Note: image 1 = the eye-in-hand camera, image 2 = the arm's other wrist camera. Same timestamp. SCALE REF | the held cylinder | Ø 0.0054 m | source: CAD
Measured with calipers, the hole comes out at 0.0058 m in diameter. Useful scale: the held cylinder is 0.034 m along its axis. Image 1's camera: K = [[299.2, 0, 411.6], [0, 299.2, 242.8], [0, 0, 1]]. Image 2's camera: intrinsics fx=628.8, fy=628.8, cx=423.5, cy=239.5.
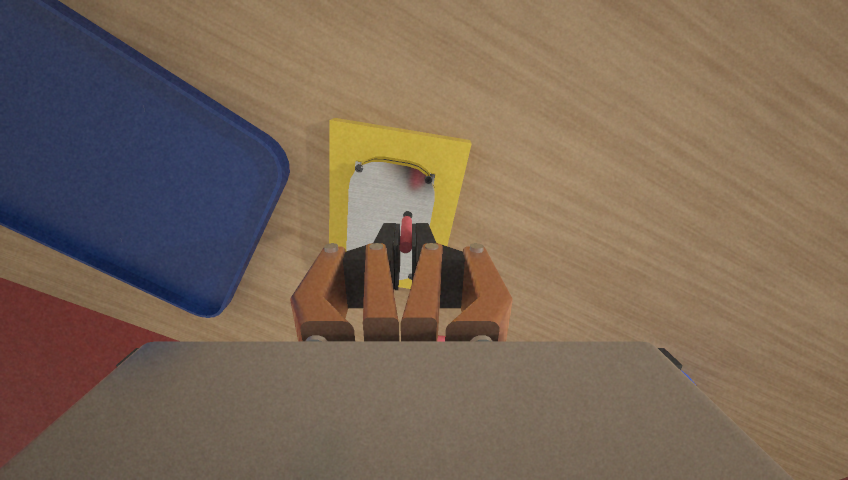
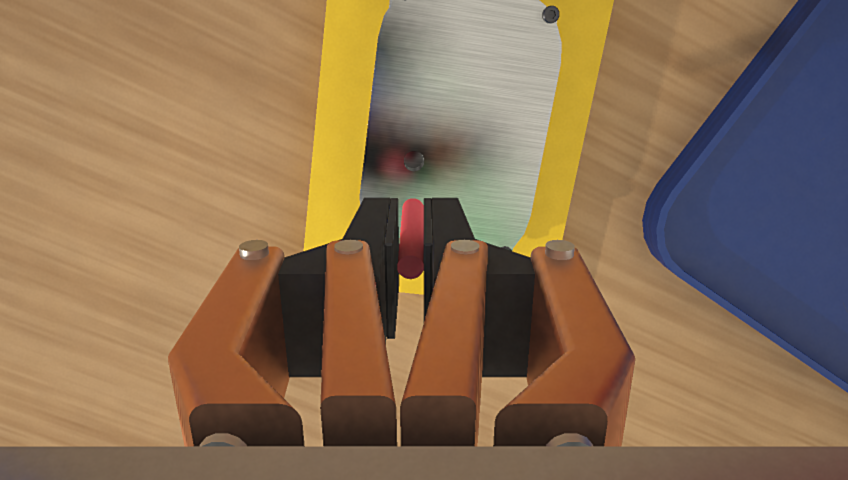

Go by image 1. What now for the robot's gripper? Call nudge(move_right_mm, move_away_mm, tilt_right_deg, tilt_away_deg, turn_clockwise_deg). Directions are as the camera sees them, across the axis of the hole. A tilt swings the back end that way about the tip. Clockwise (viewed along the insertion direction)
nudge(-0.1, 7.8, -3, 7, 0)

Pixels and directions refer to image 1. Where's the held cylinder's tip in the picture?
(406,221)

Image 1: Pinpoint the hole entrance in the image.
(407,215)

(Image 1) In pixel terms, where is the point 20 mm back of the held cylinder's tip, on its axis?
(406,235)

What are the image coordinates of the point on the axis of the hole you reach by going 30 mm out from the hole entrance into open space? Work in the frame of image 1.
(402,239)

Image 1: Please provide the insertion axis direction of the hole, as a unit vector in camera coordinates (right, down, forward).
[0.07, -0.50, 0.87]

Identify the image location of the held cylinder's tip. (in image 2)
(413,208)

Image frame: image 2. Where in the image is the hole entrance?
(414,161)

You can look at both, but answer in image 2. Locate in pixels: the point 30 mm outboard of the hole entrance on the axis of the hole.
(421,183)

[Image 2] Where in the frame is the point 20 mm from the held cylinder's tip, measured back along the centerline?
(411,240)

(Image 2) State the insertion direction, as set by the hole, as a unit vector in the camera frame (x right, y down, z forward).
[-0.07, -0.30, 0.95]

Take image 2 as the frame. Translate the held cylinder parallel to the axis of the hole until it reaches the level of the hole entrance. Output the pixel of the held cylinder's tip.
(408,187)

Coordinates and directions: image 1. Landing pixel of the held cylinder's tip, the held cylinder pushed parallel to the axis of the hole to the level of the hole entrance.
(410,203)
